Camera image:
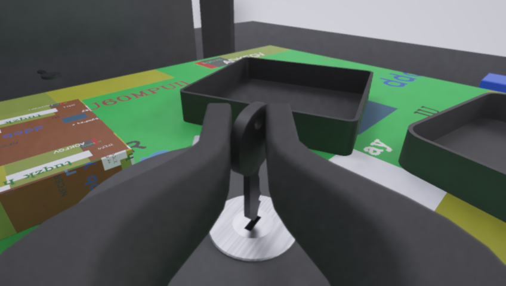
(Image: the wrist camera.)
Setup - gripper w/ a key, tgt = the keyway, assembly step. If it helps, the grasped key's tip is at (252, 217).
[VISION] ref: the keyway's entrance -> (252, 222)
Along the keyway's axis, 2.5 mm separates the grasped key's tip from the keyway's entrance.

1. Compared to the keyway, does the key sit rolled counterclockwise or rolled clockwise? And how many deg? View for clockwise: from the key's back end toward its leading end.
0 degrees
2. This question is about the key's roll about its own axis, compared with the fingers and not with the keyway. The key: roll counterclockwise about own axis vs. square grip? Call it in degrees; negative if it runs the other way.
-31
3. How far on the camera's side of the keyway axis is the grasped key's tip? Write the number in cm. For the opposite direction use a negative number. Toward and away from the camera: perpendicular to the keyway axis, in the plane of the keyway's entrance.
0.01
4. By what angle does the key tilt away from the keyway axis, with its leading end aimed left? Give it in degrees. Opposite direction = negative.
0
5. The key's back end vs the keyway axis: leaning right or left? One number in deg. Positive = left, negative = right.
0
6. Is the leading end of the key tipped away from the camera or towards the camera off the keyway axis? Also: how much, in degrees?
away, 4 degrees
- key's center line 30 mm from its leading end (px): (253, 137)
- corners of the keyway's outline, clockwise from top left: (255, 214), (261, 217), (250, 231), (243, 228)
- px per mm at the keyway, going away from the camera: 2.3
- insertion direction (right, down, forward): [-0.01, 0.87, 0.49]
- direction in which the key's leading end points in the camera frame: [-0.01, 0.83, 0.56]
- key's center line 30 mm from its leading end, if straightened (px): (253, 133)
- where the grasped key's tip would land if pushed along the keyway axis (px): (252, 222)
